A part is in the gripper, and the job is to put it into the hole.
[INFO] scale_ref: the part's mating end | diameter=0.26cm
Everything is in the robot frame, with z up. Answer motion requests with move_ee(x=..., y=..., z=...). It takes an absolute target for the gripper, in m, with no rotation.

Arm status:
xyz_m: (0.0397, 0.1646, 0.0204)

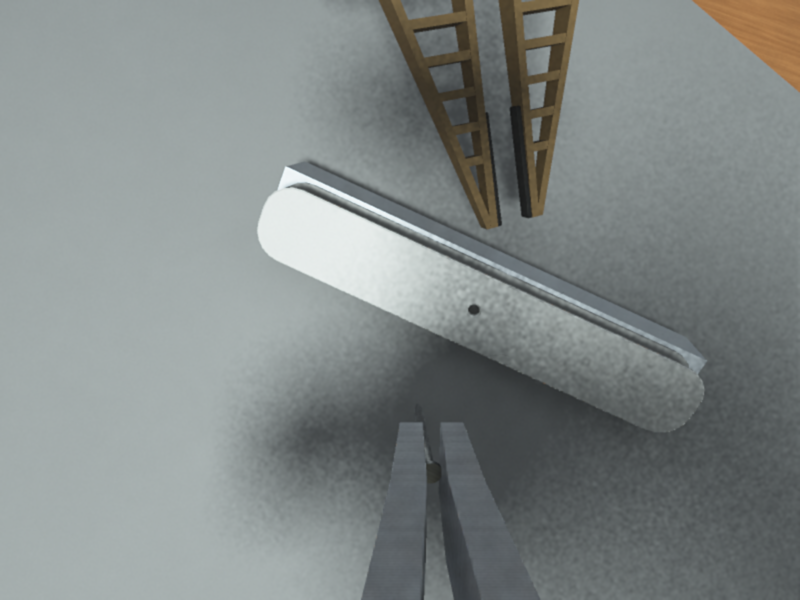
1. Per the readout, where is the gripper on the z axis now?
0.0204
